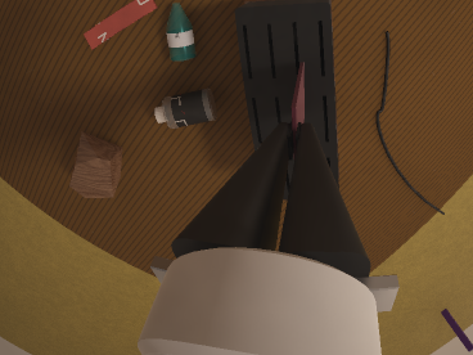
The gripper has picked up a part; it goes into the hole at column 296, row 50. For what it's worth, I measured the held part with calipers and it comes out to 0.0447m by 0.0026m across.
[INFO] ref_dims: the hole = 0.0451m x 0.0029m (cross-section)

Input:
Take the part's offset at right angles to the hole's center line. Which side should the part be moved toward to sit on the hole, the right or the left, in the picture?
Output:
left
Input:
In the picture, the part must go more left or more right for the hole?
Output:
More left
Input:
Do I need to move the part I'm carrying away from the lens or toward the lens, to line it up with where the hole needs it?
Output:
I need to move it toward the lens.
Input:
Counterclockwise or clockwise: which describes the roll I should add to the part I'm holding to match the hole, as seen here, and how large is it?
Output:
Counterclockwise, 3°.
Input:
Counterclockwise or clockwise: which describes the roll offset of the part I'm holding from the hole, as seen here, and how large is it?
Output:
Clockwise, 3°.
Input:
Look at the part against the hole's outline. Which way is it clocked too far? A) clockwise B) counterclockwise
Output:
A
